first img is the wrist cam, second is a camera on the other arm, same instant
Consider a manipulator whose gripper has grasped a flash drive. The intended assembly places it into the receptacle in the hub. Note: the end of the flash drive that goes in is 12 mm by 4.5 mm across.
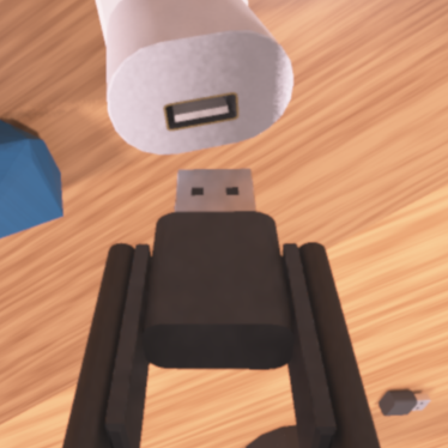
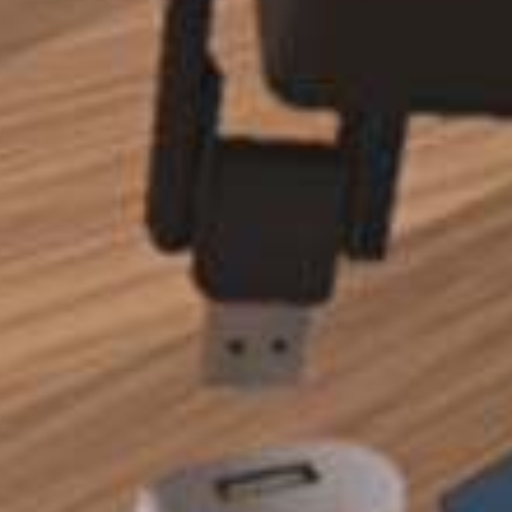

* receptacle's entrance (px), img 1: [201, 111]
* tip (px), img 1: [214, 178]
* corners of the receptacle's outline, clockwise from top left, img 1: [164, 106], [235, 93], [237, 117], [168, 130]
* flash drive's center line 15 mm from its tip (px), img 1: [215, 248]
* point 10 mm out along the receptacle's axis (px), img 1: [213, 143]
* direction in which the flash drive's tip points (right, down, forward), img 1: [0.03, -0.55, 0.84]
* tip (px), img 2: [248, 380]
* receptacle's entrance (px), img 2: [266, 480]
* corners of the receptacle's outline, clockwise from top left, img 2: [211, 480], [308, 461], [320, 481], [222, 500]
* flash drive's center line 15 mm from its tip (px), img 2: [263, 267]
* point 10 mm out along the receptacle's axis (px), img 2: [261, 409]
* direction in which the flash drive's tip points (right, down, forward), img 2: [-0.15, 0.82, 0.56]
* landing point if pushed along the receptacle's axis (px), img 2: [253, 454]
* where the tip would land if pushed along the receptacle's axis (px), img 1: [203, 143]

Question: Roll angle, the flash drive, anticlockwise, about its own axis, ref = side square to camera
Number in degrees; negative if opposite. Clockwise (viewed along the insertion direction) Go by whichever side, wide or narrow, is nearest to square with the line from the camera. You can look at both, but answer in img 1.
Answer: 0

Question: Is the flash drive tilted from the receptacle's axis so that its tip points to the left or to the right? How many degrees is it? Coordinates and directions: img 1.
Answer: 11° right

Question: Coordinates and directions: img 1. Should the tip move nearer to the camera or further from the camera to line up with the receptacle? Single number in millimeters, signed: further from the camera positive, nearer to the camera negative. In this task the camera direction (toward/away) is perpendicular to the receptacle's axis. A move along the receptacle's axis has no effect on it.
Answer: -7

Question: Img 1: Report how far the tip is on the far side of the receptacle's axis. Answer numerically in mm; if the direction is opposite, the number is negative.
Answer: 7

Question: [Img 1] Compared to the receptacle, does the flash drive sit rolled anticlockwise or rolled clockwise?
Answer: clockwise

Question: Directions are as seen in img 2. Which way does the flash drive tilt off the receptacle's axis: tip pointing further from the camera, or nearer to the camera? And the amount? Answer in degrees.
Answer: 2° nearer

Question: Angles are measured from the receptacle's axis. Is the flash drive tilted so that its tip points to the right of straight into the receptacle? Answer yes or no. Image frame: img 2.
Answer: no

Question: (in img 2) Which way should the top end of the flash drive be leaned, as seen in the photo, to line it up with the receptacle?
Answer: Left
